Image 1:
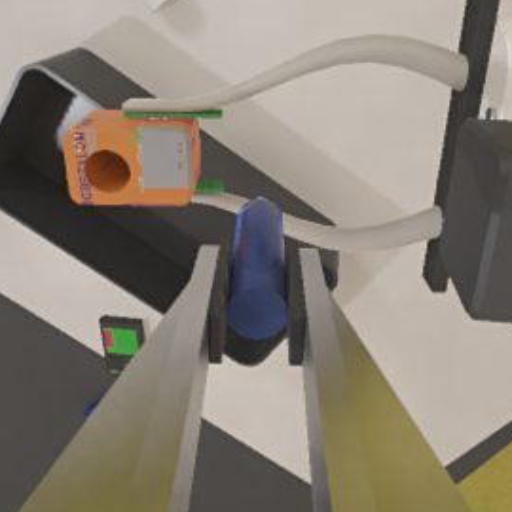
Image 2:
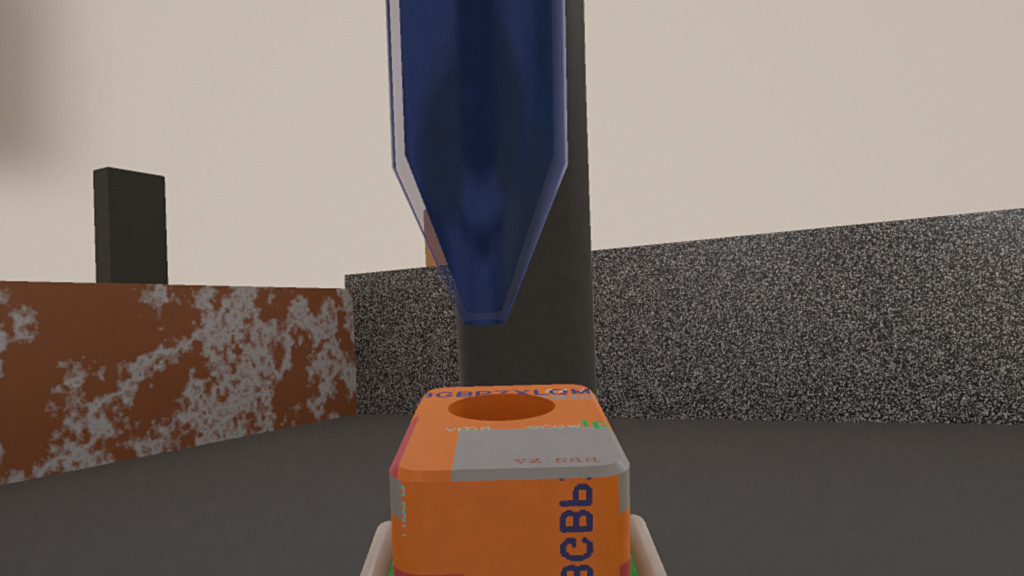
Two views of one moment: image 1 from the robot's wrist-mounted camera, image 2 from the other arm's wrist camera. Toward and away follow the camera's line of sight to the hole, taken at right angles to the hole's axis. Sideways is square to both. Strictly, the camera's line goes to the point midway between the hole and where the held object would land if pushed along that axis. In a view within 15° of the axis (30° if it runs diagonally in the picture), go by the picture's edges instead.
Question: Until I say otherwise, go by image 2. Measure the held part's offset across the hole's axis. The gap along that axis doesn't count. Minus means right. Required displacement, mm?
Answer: -1.3 mm
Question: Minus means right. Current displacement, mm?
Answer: 1.3 mm
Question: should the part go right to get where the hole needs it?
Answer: yes
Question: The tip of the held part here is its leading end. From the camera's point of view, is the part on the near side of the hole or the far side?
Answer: The near side.
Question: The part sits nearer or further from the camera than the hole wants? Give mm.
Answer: Nearer, 46.8 mm.
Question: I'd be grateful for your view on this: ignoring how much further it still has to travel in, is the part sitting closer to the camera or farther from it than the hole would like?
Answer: closer
